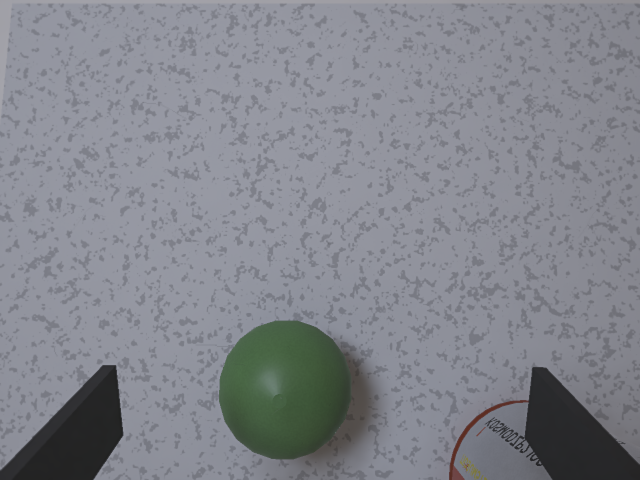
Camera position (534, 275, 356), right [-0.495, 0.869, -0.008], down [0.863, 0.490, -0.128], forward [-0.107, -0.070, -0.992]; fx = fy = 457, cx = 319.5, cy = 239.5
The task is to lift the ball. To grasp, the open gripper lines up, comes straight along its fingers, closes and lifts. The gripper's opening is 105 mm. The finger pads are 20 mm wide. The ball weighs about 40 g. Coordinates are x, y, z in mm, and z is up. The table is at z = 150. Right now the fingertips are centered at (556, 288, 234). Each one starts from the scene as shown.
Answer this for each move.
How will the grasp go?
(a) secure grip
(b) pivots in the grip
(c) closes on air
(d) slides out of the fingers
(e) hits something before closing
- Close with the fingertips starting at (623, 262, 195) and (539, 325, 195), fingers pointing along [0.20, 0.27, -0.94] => d
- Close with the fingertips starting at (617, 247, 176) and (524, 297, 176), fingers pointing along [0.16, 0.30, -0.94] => a
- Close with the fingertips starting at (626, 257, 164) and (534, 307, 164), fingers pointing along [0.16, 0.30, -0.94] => a
